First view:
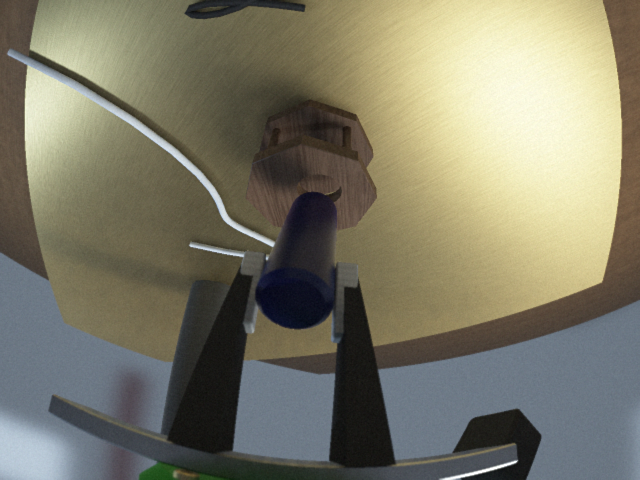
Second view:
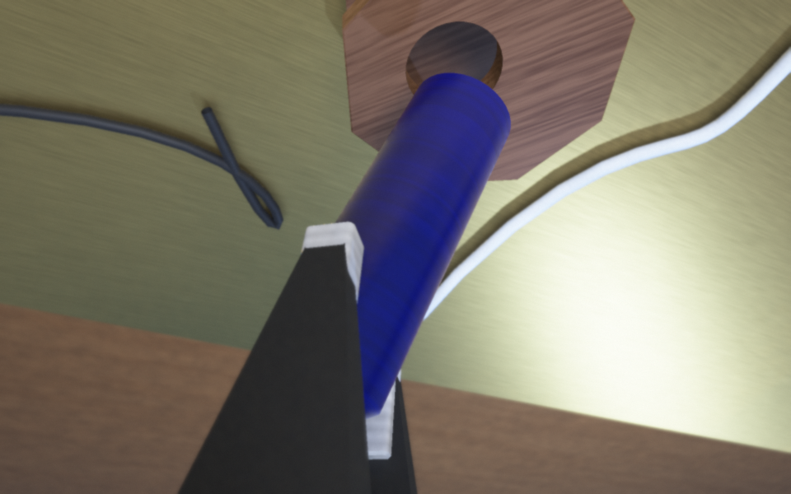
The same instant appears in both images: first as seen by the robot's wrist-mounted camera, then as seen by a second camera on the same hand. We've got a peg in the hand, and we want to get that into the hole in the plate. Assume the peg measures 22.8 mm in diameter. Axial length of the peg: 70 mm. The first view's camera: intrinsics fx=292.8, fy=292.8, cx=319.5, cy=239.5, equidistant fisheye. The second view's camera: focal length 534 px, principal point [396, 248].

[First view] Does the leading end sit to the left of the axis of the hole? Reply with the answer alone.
yes
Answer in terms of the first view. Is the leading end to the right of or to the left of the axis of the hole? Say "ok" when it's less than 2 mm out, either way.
ok
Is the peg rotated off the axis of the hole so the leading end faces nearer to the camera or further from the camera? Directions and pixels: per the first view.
further
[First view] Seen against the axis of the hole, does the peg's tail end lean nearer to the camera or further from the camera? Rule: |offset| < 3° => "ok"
nearer
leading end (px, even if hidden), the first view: [313, 212]
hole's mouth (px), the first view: [319, 190]
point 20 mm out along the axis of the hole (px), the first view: [316, 221]
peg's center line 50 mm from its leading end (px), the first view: [301, 267]
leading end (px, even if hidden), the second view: [464, 109]
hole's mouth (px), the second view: [454, 69]
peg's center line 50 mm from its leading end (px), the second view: [366, 291]
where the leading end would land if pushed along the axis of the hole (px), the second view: [455, 74]
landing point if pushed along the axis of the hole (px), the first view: [316, 190]
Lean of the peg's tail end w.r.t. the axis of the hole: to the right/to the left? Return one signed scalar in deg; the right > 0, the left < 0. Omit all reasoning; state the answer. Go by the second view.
-29.6
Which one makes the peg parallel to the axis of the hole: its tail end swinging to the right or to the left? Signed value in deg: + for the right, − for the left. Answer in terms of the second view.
29.6
